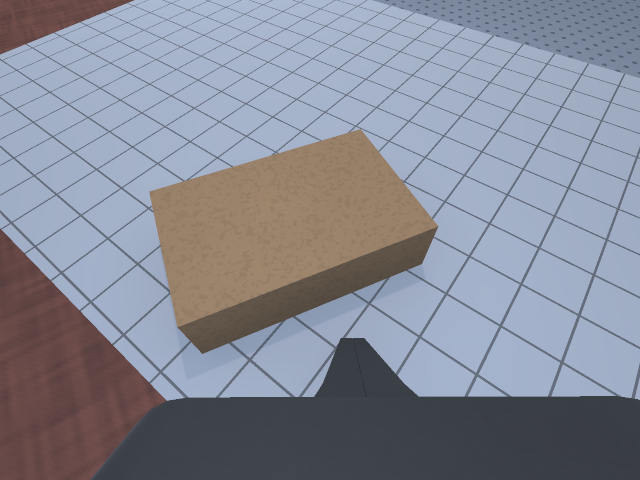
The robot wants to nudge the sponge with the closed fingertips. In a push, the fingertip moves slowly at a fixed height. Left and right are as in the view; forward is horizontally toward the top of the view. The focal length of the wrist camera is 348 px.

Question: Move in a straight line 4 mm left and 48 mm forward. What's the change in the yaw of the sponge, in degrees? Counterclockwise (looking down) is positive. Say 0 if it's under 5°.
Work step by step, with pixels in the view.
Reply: The push goes from [352, 347] to [336, 237].
In the view, it goes mostly up.
The center of mass is at [290, 229]. Projected to the push's height, it's at [291, 239].
The push's line passes right of the center of mass.
Pushing up, right of the center of mass, turns it counterclockwise.
Answer: 22

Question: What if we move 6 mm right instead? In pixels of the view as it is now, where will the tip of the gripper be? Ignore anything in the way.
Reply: [369, 347]

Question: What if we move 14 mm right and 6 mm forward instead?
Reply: [389, 331]

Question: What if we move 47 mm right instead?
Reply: [483, 347]

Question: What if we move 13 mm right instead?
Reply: [388, 347]

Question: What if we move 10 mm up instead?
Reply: [354, 337]
